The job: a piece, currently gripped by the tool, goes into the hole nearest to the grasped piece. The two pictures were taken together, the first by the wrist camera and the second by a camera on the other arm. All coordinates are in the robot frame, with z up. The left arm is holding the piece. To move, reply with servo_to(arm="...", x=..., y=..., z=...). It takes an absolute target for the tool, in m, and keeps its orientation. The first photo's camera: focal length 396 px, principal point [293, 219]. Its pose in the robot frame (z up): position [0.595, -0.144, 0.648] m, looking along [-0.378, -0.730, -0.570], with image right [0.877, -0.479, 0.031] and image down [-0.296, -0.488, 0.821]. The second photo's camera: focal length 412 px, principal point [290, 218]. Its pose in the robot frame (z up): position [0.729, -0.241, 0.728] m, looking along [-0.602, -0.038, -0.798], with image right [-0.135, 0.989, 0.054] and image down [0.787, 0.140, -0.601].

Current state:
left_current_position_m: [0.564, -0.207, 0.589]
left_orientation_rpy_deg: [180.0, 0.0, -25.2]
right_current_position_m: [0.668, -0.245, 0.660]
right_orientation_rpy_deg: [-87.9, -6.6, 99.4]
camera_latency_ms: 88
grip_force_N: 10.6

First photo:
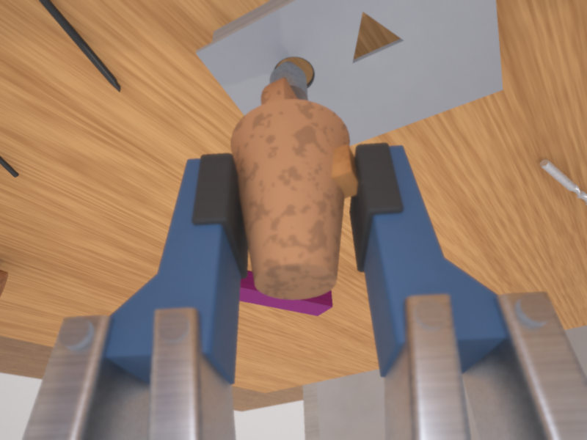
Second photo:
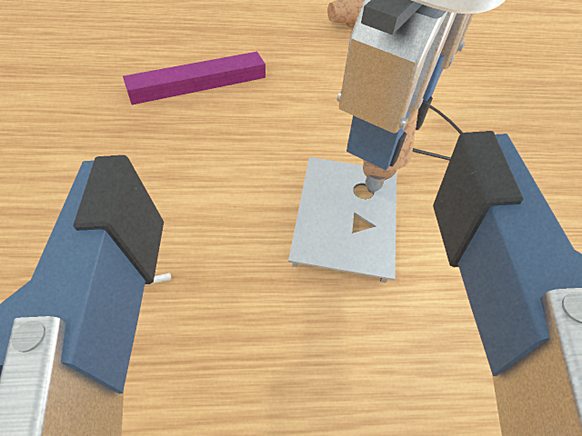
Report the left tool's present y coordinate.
-0.207
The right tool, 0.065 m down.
servo_to(arm="right", x=0.668, y=-0.245, z=0.595)
